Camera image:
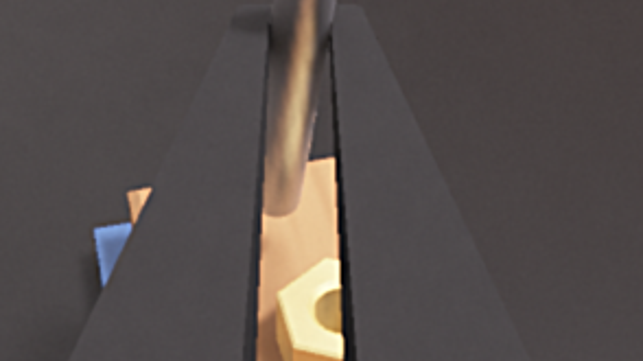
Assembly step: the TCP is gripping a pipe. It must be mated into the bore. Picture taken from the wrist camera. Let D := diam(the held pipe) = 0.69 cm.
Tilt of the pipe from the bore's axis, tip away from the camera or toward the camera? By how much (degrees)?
Away, 16°

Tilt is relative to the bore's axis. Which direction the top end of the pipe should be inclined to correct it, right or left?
It should be inclined to the left.

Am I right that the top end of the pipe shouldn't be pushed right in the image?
Yes

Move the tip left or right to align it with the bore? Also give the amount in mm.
Right, 9 mm

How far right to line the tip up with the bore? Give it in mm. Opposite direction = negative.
+9

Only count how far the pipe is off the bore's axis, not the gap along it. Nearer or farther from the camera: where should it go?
nearer

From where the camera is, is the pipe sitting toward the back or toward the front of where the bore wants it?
back
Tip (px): x=276, y=195
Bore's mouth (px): x=343, y=306
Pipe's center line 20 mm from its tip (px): x=288, y=114
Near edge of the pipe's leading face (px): x=274, y=217
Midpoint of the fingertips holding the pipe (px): x=299, y=17
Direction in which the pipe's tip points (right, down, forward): [-0.09, 0.64, 0.77]
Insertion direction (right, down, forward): [-0.01, 0.83, 0.56]
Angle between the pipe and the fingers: 63°
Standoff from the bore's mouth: 2 mm
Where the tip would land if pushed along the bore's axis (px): x=276, y=207
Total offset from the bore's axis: 20 mm
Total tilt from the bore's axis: 17°
